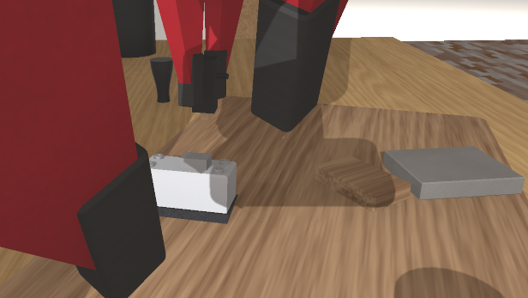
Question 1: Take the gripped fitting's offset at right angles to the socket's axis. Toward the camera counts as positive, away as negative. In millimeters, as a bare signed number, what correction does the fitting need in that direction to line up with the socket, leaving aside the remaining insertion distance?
3.7
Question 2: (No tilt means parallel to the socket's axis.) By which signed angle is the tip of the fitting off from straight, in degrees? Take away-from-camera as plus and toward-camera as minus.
+8°
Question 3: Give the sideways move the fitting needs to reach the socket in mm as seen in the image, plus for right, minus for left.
-4.4 mm
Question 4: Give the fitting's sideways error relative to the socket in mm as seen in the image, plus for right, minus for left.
+4.4 mm
